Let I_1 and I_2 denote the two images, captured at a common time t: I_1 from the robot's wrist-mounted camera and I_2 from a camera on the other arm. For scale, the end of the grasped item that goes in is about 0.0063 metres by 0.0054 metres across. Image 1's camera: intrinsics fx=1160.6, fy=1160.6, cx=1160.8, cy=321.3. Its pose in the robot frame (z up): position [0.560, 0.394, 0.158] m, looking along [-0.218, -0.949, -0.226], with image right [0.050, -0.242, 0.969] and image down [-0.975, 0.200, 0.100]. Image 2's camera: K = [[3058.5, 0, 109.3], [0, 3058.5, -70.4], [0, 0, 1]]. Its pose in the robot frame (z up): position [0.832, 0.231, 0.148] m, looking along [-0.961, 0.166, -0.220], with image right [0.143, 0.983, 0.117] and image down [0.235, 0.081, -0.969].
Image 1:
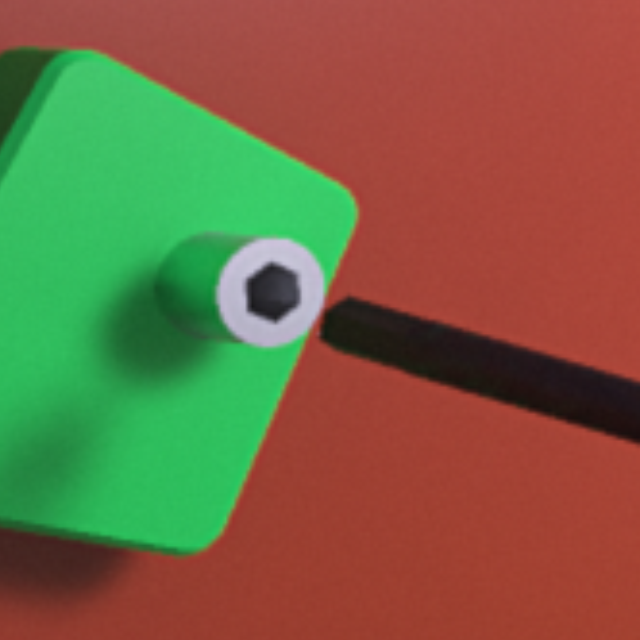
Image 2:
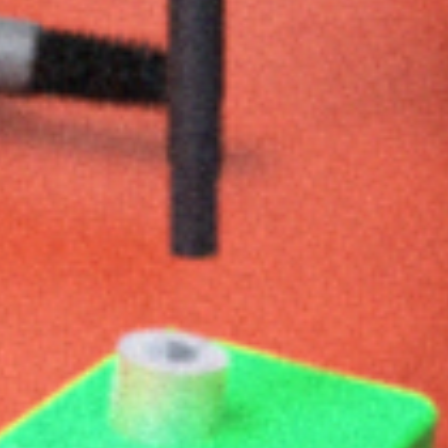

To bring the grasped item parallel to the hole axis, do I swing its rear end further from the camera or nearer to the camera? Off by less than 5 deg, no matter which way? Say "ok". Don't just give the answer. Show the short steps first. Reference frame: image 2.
If it were straight, the grasped item would be seen about 71° from end-on
It's seen about 81° from end-on
Its rear end leans 81 - 71 = 10° further from the camera, so its tip points nearer to the camera
Answer: nearer
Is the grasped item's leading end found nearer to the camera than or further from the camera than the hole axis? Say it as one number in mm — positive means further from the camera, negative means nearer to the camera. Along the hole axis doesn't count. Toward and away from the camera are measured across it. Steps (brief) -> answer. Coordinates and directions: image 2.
Image 2: tip at x=194, y=256, hole at x=173, y=351
Image 1: tip at x=339, y=322, hole at x=273, y=292
Let g be the gap along the axis, d the offset away from image 2's camera, and s the offset to the right in image 2
s ≈ 0.8 mm
In image 2 it looks 10.3 mm out along the axis: 0.94 g + 0.35 d = 10.3
In image 1 it looks 2.4 mm across the axis (down is positive): 1.0 d + 0.08 s = 2.4
Solving: g = 10.1 mm, d = 2.3 mm
Answer: +2.3
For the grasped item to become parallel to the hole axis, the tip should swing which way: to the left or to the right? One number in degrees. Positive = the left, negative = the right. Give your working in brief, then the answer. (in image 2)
Tip at x=194, y=256
20 mm back along its center line: x=195, y=69
If it were straight, that would be at x=217, y=76
The difference has a component of 22.4 px to the left
At about 9.45 px/mm, that's 22.4 / 9.45 = 2.4 mm
Its rear end leans asin(2.4 / 20) = 7° that way, so its tip points to the right
Answer: +7
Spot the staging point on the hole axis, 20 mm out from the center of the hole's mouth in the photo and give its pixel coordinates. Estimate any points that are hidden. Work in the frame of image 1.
x=423, y=310
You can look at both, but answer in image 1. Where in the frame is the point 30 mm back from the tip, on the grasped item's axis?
x=592, y=398
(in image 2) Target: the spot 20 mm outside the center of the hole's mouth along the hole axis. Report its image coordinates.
x=196, y=173
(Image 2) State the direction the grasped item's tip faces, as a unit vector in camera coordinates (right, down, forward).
[-0.01, 1.00, 0.05]
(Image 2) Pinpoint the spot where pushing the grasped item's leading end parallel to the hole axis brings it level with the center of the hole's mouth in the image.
x=182, y=345
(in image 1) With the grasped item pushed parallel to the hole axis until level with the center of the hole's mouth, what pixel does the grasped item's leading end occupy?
x=264, y=313
